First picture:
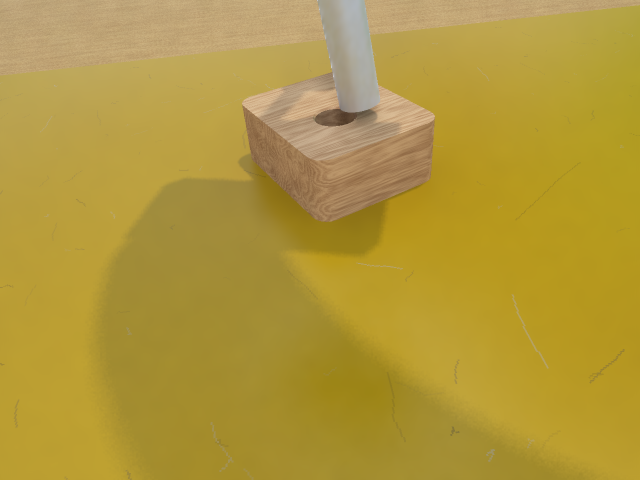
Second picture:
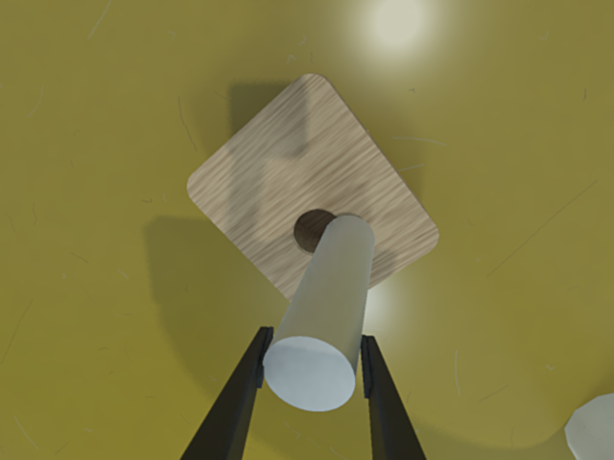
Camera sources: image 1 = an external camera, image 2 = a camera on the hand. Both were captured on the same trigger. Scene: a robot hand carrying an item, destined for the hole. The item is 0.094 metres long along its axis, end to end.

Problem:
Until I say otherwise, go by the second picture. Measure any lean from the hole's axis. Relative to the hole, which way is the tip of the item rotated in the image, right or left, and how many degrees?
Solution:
Right, 9 degrees
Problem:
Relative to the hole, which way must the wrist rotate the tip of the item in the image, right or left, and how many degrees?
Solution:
Left, 9 degrees
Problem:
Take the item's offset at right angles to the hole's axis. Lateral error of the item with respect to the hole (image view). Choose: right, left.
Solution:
Right
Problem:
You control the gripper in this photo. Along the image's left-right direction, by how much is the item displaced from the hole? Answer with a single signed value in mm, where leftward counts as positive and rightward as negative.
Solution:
-16.0 mm
